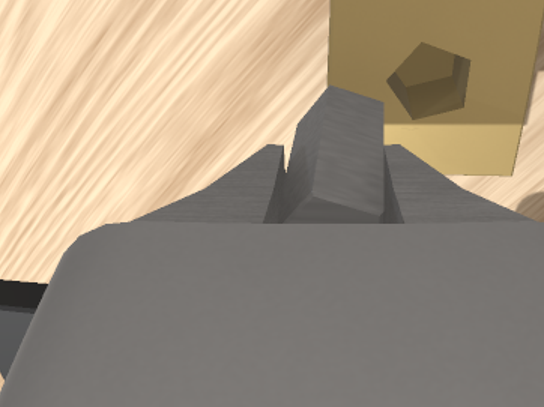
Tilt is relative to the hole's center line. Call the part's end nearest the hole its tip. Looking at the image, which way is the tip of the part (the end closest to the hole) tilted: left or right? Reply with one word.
right

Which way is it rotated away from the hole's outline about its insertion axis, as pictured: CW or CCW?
CCW

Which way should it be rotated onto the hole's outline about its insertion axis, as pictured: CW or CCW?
CW

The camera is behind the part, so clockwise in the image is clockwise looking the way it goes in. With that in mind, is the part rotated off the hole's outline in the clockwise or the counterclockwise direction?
It's rotated off in the counterclockwise direction.

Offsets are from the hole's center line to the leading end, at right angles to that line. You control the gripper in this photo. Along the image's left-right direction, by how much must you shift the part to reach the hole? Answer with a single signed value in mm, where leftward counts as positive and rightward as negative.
-20.6 mm
